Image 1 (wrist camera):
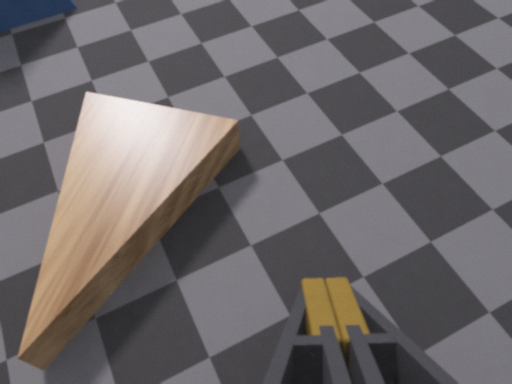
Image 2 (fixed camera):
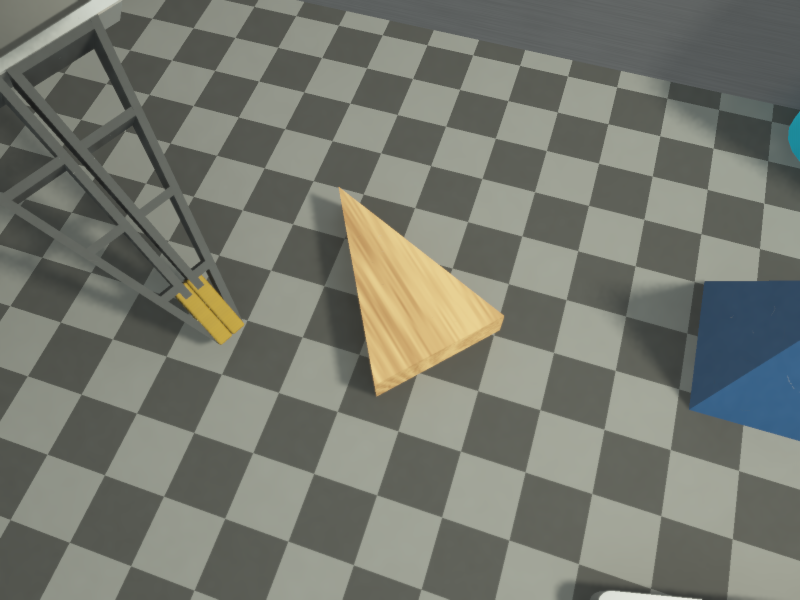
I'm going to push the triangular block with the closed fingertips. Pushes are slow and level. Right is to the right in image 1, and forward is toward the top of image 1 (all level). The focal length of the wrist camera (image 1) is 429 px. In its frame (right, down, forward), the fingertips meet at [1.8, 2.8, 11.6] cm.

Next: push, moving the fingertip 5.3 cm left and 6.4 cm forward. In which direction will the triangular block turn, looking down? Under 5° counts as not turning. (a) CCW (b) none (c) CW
a
